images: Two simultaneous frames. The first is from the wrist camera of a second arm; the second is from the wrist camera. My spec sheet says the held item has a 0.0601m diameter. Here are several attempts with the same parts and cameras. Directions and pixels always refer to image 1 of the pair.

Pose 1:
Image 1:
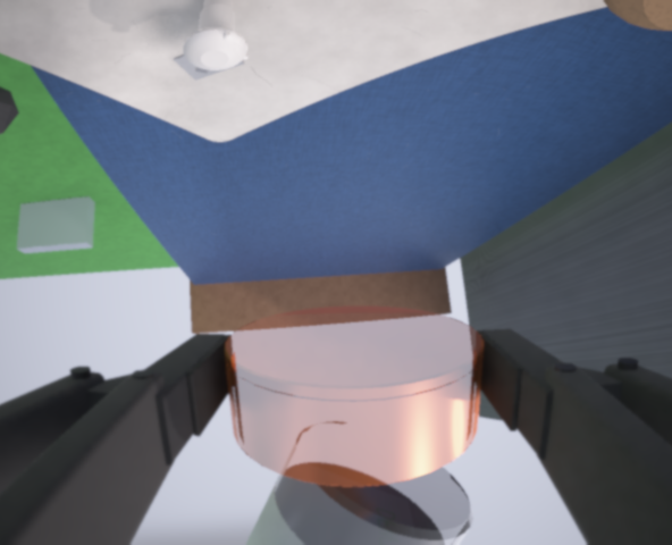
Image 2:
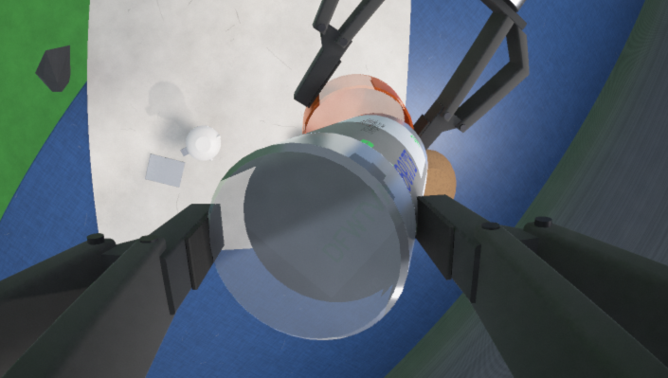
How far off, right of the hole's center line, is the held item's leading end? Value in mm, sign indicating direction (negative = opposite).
10.4
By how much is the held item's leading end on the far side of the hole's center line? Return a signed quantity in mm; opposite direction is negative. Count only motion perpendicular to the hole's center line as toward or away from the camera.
1.6
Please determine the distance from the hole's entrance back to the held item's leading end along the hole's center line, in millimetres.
19.5

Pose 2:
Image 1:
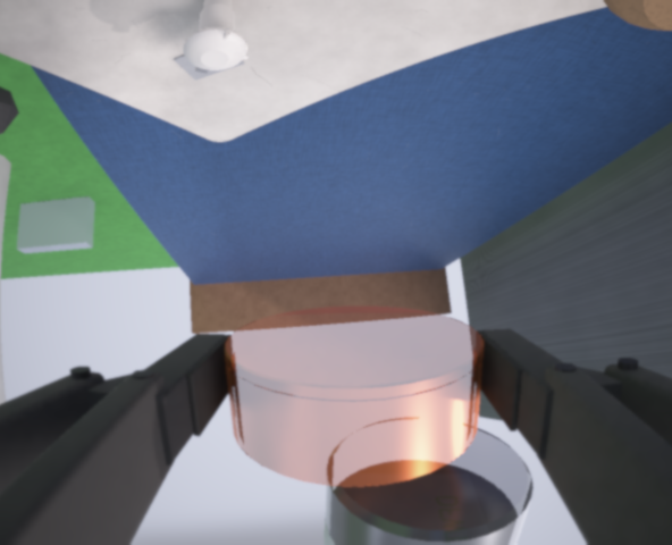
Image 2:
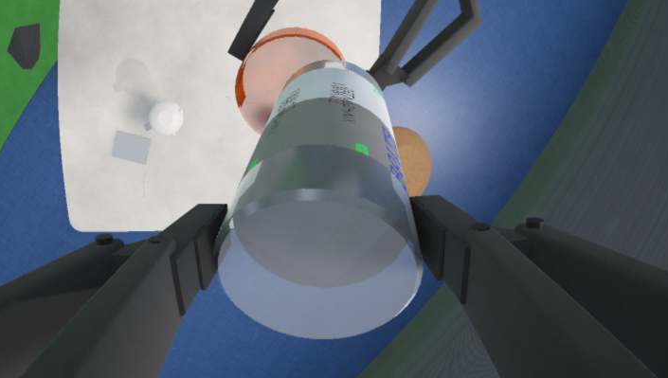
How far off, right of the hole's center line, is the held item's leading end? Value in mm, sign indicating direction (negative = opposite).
22.4
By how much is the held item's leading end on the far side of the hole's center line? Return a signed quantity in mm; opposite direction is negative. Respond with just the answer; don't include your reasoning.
-4.6
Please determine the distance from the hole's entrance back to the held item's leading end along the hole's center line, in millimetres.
12.9
